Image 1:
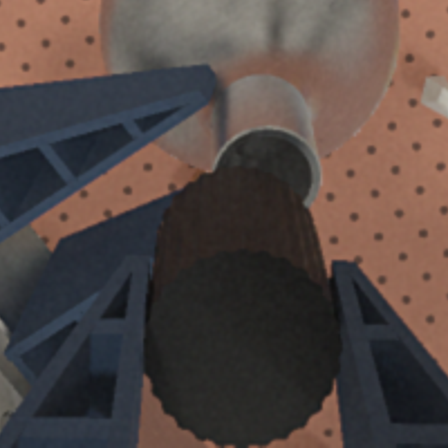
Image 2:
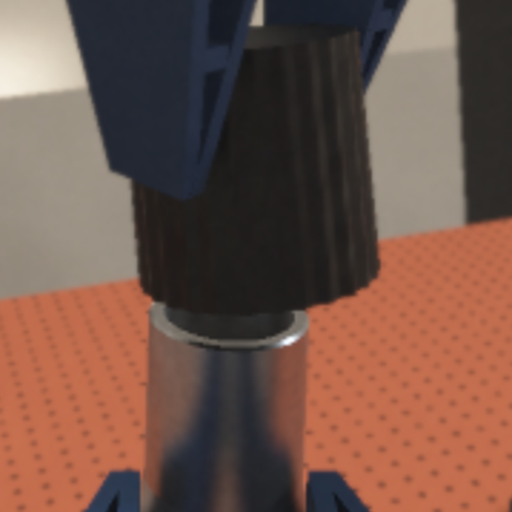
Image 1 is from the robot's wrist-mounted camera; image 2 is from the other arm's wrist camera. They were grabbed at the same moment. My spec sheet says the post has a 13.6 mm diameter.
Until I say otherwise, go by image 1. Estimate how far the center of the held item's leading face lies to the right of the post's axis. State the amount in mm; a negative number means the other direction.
-4.2
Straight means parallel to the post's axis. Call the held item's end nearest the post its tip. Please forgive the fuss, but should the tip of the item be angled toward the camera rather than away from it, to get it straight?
Yes
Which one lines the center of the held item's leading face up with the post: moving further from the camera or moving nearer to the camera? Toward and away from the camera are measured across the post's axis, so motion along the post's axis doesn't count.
nearer
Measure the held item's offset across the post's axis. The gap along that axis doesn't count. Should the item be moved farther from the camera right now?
No
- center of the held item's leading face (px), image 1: [237, 247]
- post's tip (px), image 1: [267, 178]
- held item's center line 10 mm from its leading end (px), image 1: [239, 296]
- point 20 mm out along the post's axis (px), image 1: [280, 295]
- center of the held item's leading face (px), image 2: [258, 273]
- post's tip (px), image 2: [228, 311]
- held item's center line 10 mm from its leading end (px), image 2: [247, 145]
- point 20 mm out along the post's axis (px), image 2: [237, 77]
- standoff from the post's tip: 5.8 mm
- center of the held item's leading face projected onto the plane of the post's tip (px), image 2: [256, 344]
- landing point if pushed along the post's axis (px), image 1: [235, 216]
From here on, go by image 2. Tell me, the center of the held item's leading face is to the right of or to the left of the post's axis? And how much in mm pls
right, 2.3 mm
